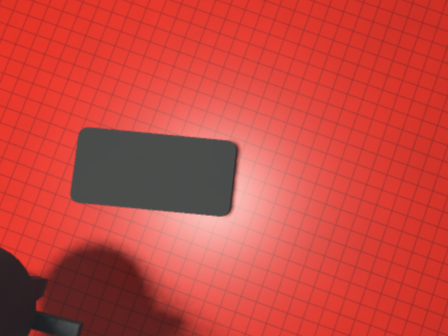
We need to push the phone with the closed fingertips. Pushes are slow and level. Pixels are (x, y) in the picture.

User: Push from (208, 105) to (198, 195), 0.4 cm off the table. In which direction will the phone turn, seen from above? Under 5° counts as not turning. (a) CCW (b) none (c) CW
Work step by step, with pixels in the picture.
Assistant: In the picture, it goes mostly down.
The center of mass is at (154, 171).
The push's line passes right of the center of mass.
Pushing down, right of the center of mass, turns it clockwise.
Answer: c
